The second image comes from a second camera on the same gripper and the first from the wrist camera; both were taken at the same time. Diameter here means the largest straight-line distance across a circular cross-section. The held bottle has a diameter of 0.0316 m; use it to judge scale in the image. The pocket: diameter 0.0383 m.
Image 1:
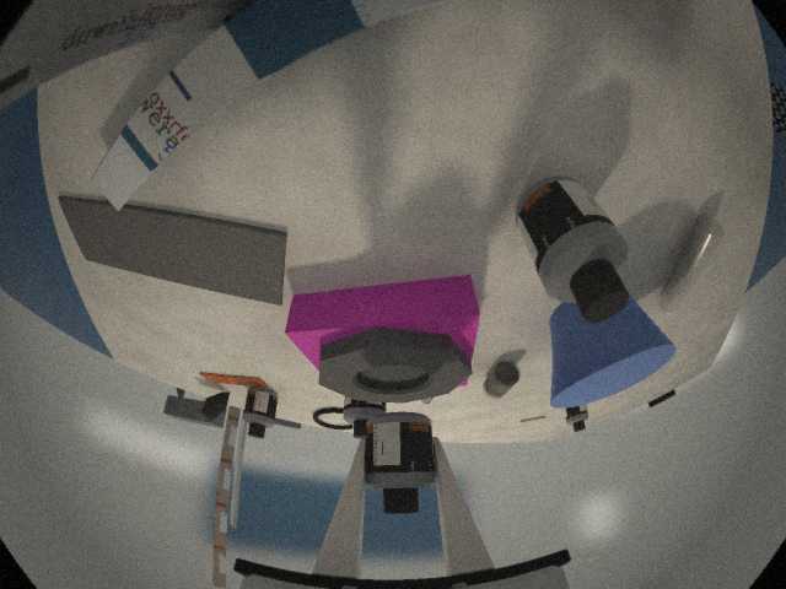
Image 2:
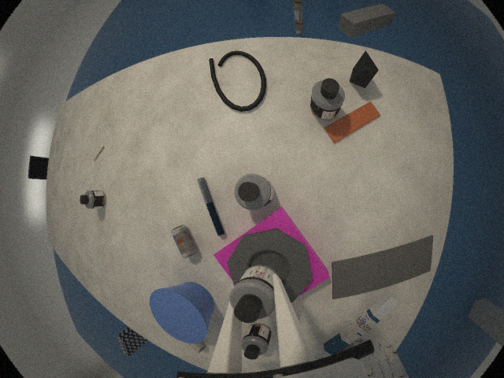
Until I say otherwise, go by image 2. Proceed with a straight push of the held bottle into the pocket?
Yes. It's lined up and straight, so guide it straight in.

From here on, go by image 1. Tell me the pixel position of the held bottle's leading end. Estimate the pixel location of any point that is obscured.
(399, 418)

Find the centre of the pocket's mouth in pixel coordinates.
(392, 381)

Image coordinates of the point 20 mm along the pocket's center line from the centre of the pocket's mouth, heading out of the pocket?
(393, 418)

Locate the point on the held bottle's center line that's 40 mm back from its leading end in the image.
(400, 498)

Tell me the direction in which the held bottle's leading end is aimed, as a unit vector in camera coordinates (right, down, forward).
[-0.02, -0.78, 0.62]

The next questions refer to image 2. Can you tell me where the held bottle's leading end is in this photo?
(261, 281)

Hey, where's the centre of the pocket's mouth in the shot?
(268, 270)

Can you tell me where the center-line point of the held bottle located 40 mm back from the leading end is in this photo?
(248, 307)

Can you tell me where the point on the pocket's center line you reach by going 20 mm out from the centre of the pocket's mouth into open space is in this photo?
(264, 280)

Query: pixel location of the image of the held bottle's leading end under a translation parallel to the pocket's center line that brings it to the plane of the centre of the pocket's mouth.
(265, 271)

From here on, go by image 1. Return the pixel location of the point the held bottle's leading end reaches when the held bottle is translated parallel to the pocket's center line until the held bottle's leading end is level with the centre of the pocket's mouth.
(398, 382)

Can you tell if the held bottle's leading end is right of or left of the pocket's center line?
Right

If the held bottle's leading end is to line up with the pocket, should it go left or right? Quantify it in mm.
Left, 3 mm
